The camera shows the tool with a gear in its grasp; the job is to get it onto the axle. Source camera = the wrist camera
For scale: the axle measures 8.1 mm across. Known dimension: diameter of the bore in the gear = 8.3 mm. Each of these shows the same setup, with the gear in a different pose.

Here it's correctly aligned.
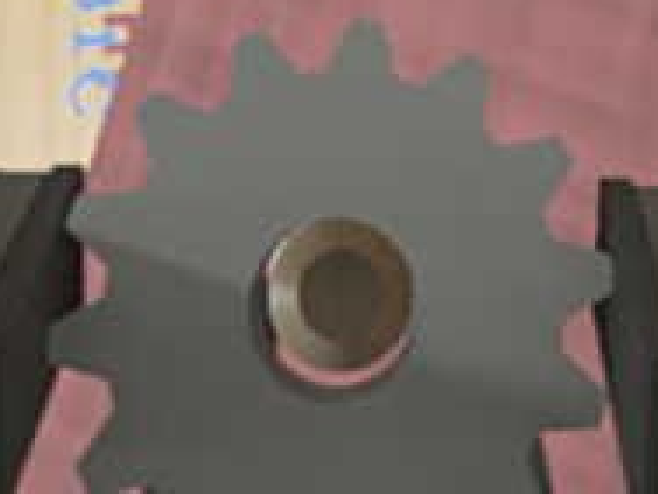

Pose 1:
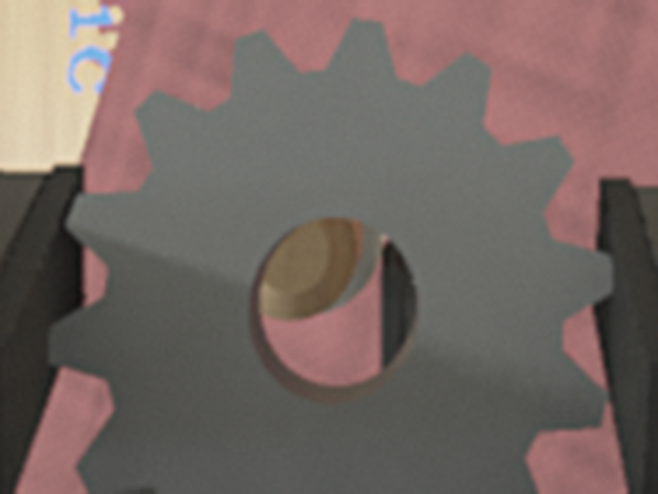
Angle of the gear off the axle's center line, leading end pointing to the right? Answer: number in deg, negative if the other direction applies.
0
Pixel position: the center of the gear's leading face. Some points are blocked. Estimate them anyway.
(338, 298)
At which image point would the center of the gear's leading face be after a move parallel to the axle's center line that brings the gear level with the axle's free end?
(346, 278)

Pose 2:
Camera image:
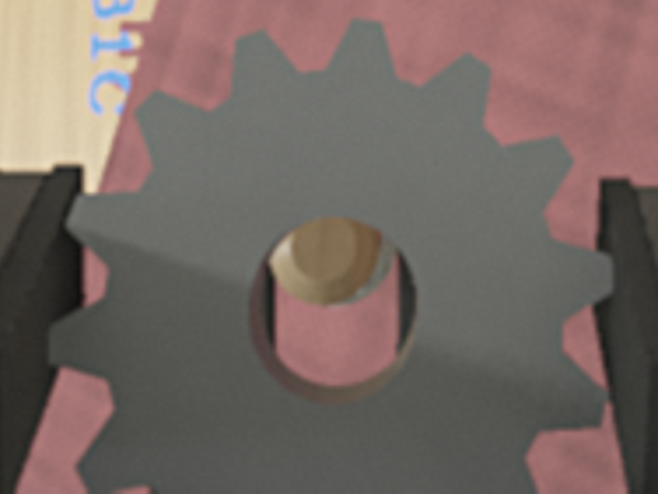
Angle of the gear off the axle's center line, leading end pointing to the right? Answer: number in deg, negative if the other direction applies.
0
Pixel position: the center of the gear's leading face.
(338, 298)
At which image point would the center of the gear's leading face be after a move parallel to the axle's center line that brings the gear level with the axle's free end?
(353, 268)

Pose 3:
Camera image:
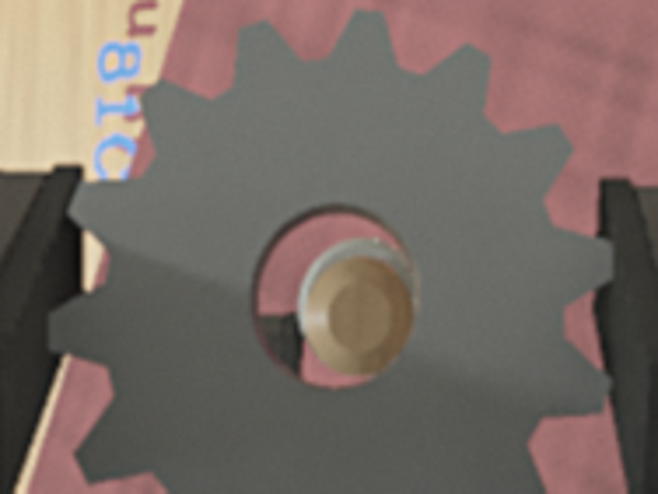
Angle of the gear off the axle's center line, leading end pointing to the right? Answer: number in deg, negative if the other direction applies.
-1
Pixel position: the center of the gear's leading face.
(337, 298)
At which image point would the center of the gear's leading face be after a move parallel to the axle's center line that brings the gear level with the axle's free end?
(349, 283)
